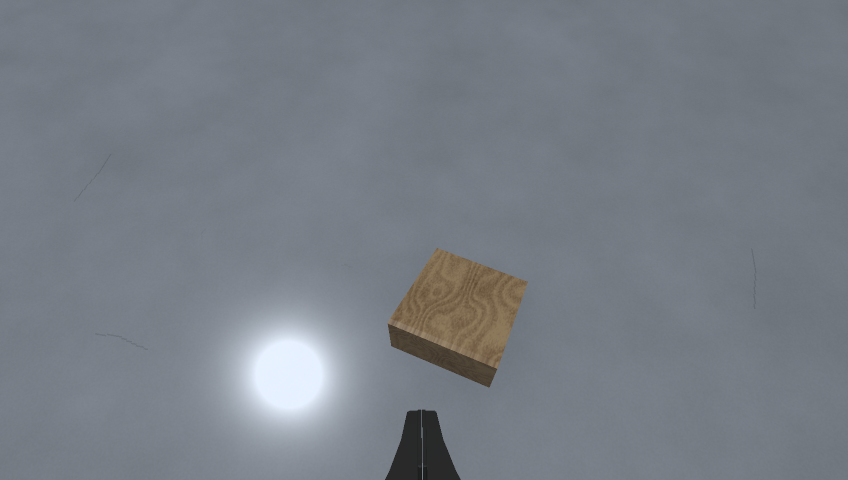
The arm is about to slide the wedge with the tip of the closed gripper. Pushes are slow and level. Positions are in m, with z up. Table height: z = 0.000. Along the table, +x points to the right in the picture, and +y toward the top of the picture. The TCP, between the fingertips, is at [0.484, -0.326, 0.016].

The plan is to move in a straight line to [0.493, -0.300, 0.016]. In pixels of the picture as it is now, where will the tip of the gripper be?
[447, 339]

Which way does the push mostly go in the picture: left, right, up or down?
up

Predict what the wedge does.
It slides along with almost no turn.

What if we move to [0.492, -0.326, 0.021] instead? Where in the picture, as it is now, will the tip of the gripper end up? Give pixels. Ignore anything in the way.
[447, 412]

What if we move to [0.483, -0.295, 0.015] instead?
[418, 326]
